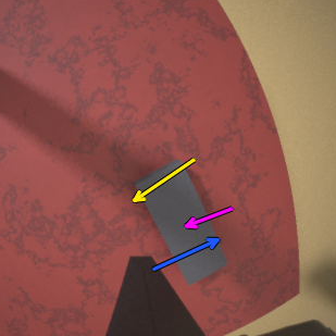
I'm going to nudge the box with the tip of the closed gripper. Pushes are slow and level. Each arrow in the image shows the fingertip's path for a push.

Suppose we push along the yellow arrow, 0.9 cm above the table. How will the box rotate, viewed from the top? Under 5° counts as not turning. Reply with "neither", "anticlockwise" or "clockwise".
anticlockwise
